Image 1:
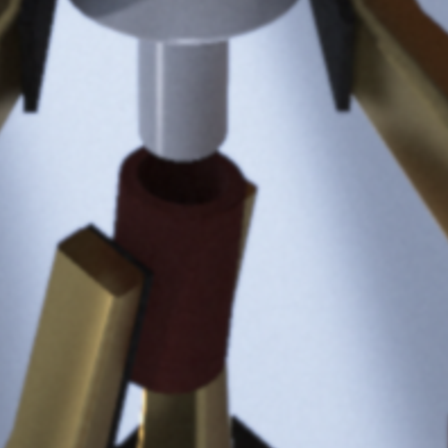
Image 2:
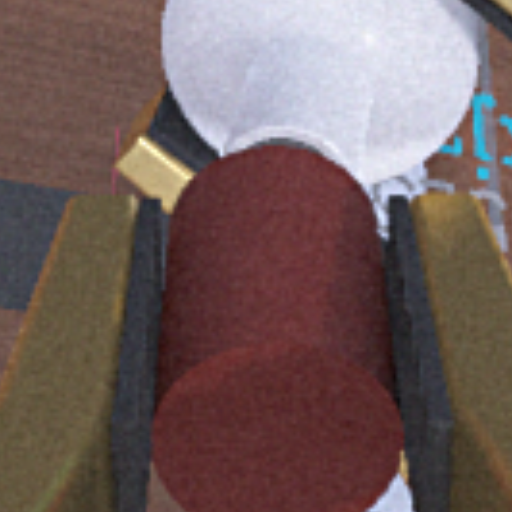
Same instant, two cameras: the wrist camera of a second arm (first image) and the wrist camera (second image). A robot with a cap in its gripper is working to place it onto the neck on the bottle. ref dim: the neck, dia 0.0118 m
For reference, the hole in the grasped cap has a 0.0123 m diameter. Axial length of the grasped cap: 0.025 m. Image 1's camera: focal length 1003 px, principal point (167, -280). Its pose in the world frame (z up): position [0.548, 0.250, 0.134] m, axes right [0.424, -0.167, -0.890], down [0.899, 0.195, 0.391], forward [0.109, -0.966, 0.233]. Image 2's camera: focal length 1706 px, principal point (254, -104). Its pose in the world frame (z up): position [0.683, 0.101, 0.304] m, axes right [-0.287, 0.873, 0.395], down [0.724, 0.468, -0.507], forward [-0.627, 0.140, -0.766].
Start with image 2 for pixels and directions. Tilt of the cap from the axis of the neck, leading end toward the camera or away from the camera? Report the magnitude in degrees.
away, 2°

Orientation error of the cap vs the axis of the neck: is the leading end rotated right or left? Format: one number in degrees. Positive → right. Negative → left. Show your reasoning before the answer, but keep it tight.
Leading end at (273, 233)
20 mm back along its center line: (276, 398)
If it were straight, that would be at (233, 397)
The difference has a component of 41.9 px right
At about 14.38 px/mm, that's 41.9 / 14.38 = 2.9 mm
Its rear end leans asin(2.9 / 20) = 8° that way, so its leading end points left
Answer: -8

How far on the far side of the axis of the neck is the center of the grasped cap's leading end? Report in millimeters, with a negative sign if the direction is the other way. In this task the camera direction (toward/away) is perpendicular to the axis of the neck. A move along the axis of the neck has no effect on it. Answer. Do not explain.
0.0

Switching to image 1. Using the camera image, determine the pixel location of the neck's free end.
(183, 130)

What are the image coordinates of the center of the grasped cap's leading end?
(182, 175)

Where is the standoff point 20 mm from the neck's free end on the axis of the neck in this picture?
(182, 257)

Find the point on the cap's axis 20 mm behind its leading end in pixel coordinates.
(168, 311)

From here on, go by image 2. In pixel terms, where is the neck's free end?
(285, 186)

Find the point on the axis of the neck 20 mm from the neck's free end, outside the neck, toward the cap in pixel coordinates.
(248, 335)

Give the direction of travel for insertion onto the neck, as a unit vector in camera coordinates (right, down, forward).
[0.15, -0.39, 0.91]

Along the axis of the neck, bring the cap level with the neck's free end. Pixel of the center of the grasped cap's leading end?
(285, 186)

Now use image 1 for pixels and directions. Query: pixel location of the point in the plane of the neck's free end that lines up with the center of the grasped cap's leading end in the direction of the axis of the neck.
(182, 130)

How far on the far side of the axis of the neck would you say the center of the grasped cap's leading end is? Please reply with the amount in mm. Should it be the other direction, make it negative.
0.0

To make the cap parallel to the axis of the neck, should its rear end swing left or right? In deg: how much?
right, 5°

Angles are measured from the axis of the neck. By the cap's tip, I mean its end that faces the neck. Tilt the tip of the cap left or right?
Left
